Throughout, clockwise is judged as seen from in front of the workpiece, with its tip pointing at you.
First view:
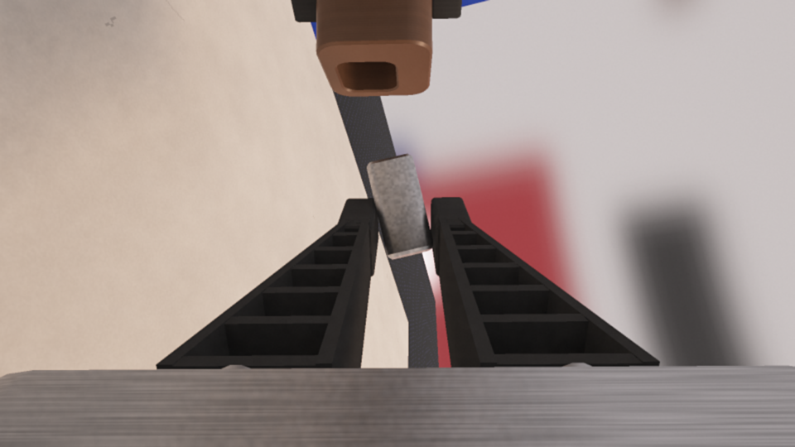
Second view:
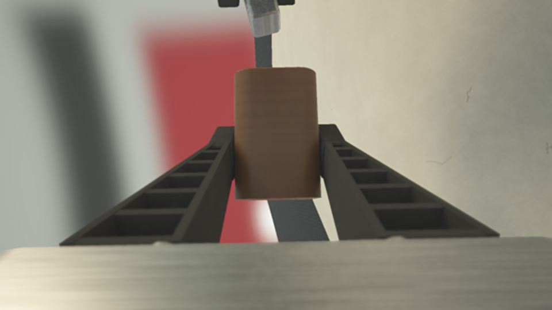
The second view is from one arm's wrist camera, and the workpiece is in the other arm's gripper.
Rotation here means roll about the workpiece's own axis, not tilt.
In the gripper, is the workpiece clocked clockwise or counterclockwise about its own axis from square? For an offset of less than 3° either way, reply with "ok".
ok

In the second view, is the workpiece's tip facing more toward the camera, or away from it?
Toward
